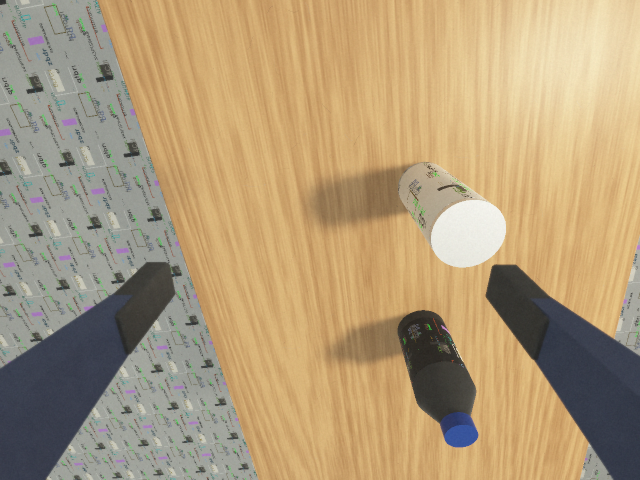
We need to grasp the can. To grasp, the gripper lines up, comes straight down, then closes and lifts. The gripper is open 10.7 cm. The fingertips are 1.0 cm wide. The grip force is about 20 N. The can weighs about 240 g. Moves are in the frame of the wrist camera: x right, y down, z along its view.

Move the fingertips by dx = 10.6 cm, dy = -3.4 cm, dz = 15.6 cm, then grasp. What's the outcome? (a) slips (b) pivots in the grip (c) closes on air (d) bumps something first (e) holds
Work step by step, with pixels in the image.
Open fingertips: [389, 214] and [526, 214]
Their height above the table: 10.6 cm
Way in: clear.
The fingers overlap it by 2.8 cm from their tips.
Width at the pads: 5.2 cm
Once gripped, the pads press on it head-on.
Weight: about 240 g
Center of mass: [440, 205], 0.6 cm horizontally from the middle of where it's gripped
The pads can hold that.
Answer: e

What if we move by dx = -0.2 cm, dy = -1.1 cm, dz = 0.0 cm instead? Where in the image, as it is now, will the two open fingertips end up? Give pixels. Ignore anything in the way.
[166, 245] and [480, 247]

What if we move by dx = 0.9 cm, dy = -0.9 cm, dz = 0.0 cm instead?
[200, 253] and [515, 255]

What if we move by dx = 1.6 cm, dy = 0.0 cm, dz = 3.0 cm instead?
[240, 272] and [492, 273]

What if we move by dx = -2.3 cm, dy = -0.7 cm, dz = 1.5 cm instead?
[130, 255] and [407, 256]
